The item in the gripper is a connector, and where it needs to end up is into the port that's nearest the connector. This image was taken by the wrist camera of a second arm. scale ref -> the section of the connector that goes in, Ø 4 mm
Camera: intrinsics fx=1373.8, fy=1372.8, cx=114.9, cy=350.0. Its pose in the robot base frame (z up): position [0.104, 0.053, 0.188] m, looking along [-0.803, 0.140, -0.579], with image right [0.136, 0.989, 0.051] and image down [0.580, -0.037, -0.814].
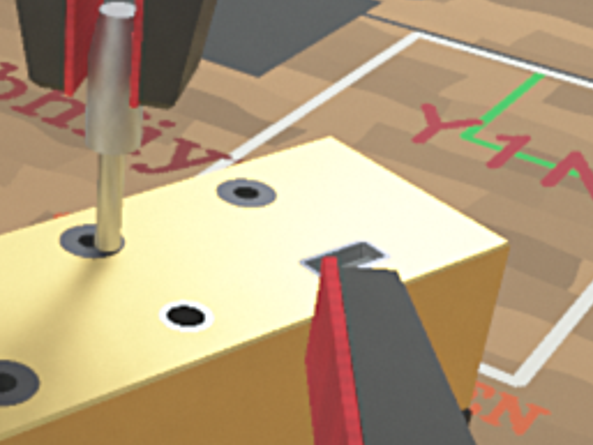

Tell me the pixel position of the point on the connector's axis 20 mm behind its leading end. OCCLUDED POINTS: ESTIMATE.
(113,129)
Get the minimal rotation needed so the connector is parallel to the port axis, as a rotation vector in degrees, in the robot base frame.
[0, 0, 0]
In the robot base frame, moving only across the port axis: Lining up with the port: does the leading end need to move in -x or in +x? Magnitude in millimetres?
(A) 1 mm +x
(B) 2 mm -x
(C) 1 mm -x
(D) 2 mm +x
B
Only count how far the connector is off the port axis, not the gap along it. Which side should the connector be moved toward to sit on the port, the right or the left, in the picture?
left
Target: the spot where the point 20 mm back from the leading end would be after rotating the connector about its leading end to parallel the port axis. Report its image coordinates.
(114,129)
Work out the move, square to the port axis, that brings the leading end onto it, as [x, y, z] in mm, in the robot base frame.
[-2.4, -2.1, 0.0]
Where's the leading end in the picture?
(107,247)
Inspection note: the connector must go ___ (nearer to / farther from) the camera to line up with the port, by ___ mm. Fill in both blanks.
Farther from, 2 mm
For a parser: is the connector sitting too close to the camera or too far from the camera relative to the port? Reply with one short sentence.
It is too close to the camera.
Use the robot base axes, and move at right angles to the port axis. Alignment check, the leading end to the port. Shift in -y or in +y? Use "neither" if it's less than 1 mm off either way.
-y
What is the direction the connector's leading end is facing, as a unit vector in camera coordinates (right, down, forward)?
[-0.05, 0.81, 0.58]
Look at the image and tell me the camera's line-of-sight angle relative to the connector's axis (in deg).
58.8 degrees
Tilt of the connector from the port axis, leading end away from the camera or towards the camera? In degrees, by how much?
Away, 0.1 degrees
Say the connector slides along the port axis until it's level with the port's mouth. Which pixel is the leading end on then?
(107,248)
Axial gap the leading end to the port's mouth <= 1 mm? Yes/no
Yes
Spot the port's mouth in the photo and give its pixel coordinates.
(92,241)
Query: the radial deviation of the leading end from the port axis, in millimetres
3 mm
